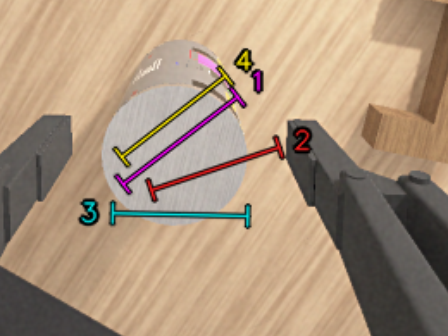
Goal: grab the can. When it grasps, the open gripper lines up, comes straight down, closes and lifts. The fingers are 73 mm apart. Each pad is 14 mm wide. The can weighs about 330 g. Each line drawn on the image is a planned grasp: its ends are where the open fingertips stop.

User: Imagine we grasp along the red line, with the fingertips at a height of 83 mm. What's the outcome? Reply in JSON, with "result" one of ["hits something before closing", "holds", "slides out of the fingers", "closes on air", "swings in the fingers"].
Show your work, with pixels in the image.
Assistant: Open fingertips: [151, 190] and [279, 147]
Way in: clear.
The fingers overlap it by 39 mm from their tips.
They meet a corner or a slope.
That's too steep for friction to hold.
Answer: {"result": "slides out of the fingers"}
